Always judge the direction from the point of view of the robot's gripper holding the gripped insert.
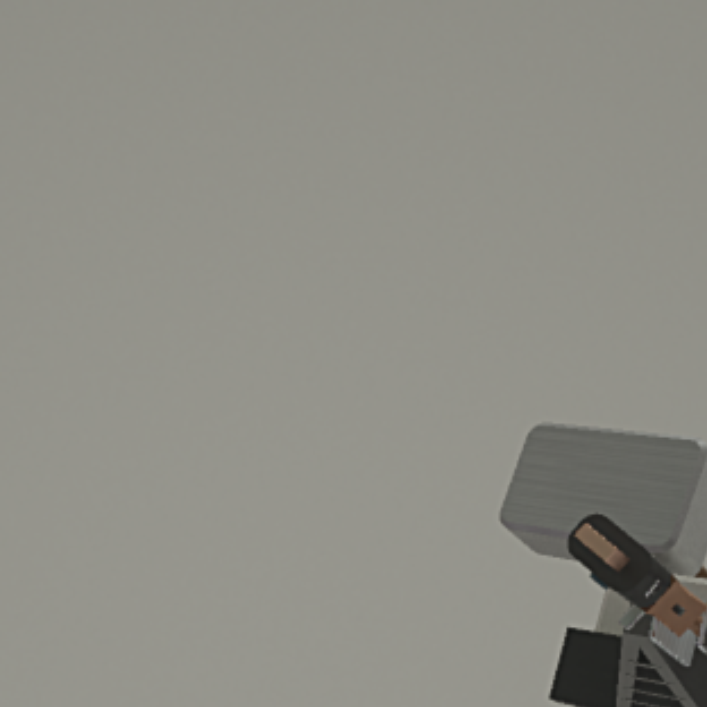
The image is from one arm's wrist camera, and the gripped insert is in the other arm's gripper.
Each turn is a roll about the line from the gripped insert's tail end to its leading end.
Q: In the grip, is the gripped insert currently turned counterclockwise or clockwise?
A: counterclockwise
